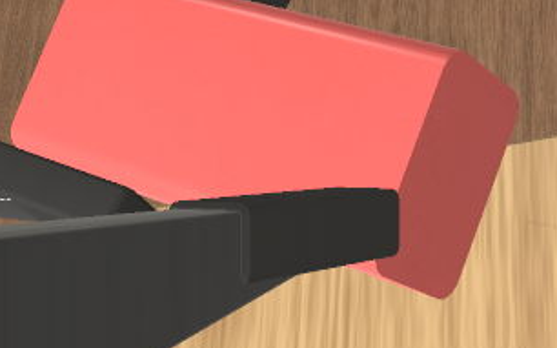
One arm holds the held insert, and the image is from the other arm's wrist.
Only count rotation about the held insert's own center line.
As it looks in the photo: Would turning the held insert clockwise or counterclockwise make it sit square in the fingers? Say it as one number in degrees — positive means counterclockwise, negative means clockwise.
-14

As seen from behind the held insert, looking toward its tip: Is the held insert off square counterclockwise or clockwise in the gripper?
Clockwise
